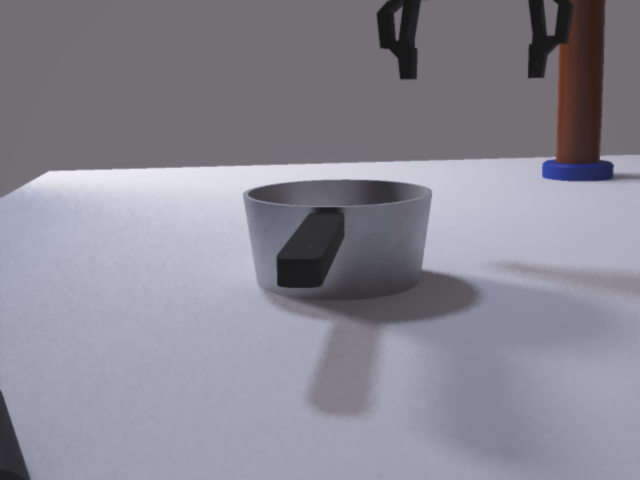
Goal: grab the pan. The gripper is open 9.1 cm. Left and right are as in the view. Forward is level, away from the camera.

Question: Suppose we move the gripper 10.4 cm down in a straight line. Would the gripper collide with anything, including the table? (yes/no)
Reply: no
